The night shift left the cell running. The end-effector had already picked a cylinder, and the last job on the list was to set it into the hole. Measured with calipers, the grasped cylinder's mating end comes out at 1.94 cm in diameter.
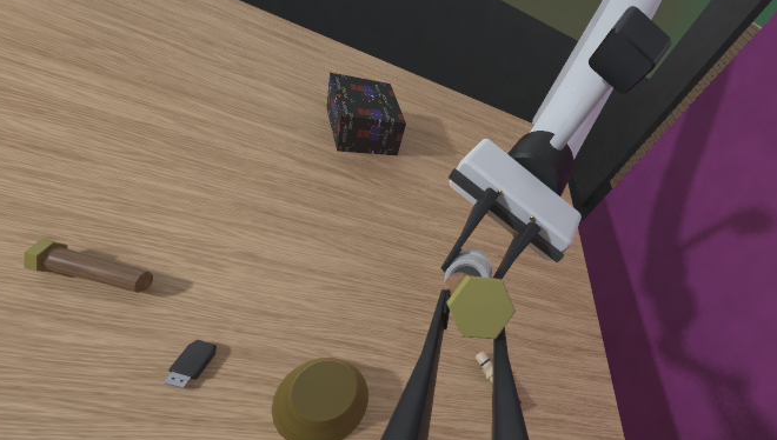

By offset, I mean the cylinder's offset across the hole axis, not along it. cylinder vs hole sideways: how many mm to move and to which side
3 mm, right

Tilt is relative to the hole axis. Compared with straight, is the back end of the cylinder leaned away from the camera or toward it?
Toward the camera

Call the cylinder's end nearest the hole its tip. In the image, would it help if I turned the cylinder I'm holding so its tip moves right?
Yes

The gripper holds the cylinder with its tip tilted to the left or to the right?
The tip is tilted to the left.

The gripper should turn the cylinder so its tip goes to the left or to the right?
So the tip goes to the right.
